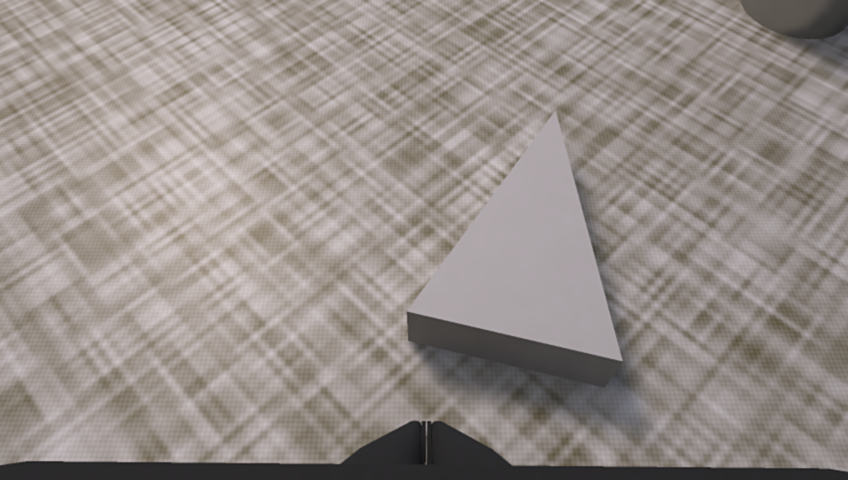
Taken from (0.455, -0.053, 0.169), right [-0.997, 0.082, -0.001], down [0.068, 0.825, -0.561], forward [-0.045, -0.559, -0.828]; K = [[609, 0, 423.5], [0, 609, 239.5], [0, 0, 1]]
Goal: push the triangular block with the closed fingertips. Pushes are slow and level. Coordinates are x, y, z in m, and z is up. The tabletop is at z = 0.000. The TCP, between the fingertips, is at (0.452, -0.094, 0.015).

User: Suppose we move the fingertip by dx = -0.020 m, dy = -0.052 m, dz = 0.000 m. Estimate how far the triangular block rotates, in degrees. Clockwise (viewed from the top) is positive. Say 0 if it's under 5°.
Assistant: 19
